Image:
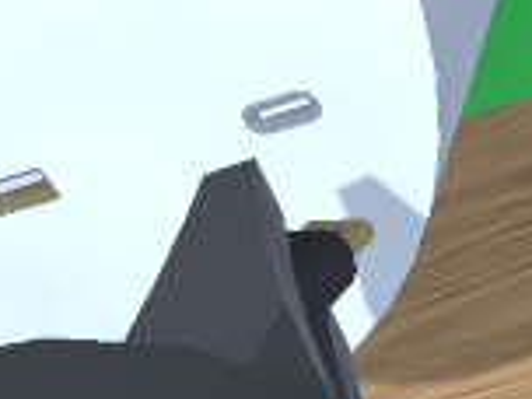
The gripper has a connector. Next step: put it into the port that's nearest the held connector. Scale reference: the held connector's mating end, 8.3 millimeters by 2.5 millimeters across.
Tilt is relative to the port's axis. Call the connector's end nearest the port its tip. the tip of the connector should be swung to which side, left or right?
left

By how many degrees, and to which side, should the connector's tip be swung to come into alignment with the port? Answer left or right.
16.0 degrees, left

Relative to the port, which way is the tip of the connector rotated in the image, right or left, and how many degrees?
Right, 16.0 degrees

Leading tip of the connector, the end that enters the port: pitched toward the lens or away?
Away

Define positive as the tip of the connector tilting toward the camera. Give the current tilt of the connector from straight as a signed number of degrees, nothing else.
-12.6

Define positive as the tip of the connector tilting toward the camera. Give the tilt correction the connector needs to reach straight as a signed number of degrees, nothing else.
12.6

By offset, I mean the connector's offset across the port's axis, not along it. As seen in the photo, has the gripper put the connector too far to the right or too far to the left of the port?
It has put it too far to the right.

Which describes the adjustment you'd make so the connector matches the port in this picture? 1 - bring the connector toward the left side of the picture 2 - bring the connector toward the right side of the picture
1

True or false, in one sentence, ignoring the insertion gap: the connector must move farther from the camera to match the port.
False, it must not move farther from the camera.

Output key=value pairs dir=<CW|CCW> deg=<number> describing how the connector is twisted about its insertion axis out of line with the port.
dir=CW deg=9.3
